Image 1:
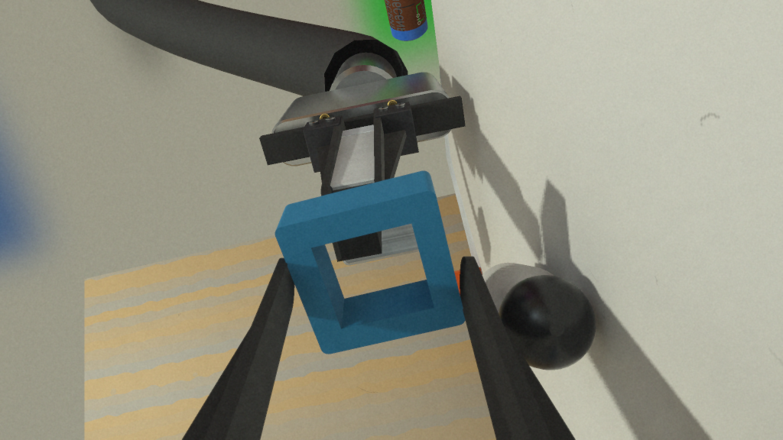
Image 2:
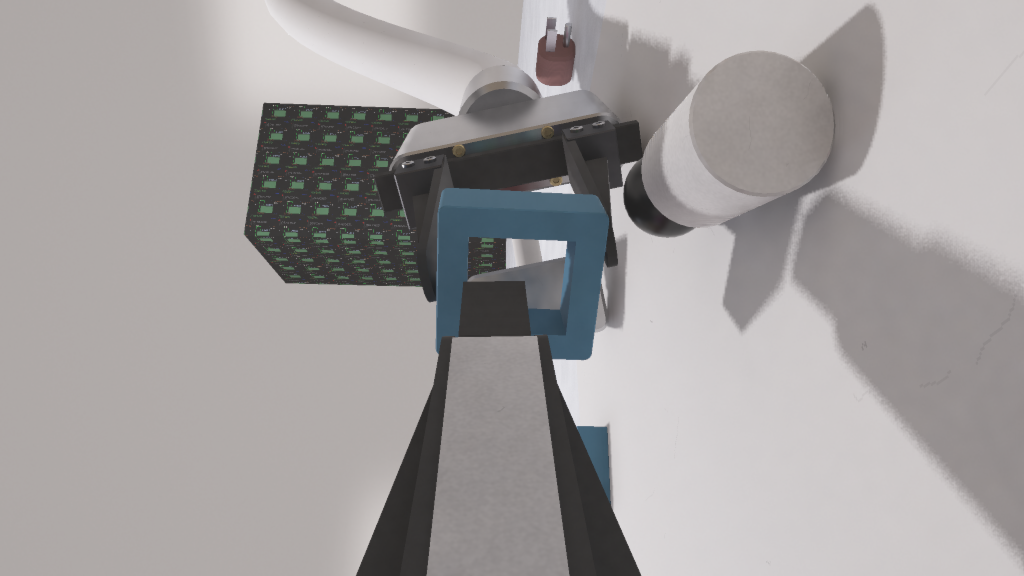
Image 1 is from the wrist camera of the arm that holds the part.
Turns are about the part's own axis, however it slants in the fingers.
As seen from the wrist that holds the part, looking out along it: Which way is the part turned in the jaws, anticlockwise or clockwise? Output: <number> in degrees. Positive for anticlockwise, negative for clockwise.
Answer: 15

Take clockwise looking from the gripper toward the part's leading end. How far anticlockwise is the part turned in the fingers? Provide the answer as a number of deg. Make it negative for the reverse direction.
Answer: 15

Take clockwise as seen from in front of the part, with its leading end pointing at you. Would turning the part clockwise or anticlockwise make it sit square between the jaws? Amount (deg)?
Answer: anticlockwise, 15 degrees

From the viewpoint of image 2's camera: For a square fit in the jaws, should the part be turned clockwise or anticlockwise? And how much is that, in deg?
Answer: anticlockwise, 15 degrees
